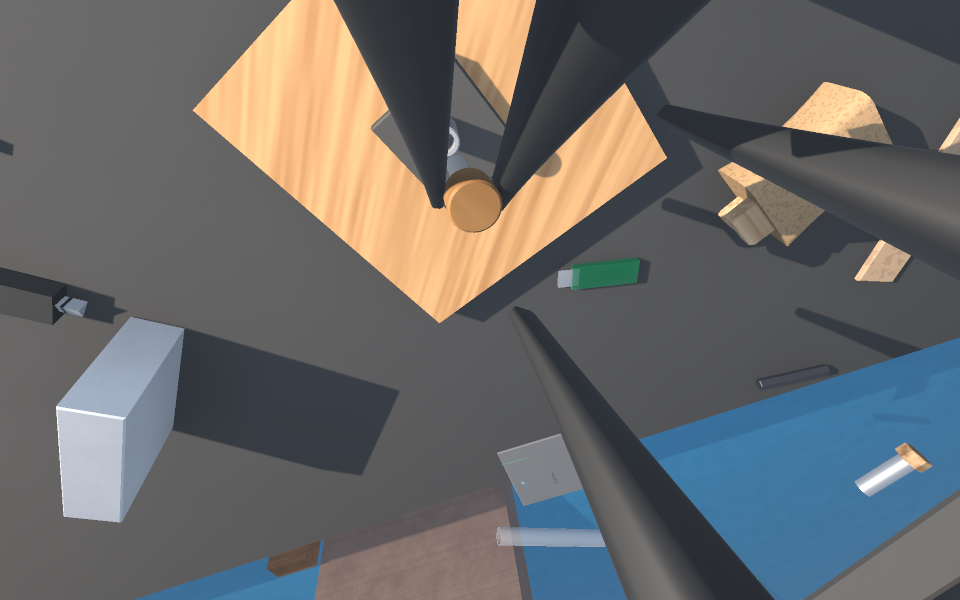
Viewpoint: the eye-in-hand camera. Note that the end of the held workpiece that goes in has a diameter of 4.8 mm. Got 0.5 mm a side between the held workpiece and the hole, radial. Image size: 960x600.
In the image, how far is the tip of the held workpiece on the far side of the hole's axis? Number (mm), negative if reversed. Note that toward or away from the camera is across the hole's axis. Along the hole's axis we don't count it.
1.8

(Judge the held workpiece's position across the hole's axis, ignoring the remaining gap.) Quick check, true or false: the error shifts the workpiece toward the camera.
False
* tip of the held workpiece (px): [455, 164]
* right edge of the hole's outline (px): [454, 140]

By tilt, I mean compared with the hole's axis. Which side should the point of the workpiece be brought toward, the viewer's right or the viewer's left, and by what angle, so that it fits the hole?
The viewer's right, 4°

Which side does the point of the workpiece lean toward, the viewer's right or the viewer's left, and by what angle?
The viewer's left, 4°

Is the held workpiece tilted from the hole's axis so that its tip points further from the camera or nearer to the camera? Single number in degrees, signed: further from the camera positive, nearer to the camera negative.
3
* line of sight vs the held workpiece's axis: 17 degrees

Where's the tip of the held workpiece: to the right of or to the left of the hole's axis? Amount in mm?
1.9 mm right
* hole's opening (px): [444, 142]
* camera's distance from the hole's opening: 13.6 cm
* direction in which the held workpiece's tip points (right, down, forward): [-0.17, -0.50, 0.85]
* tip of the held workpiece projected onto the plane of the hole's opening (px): [452, 147]
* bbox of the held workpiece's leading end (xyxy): [446, 154, 464, 173]
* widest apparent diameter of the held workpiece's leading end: 19 px
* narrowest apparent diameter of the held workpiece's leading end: 18 px
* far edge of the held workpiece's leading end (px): [457, 173]
